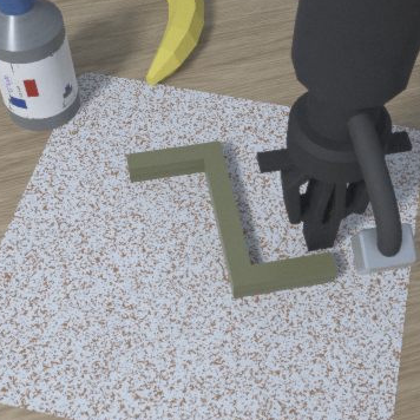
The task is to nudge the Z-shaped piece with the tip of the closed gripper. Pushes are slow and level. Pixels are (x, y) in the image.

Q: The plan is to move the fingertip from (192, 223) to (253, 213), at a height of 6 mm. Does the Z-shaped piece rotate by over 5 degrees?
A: No
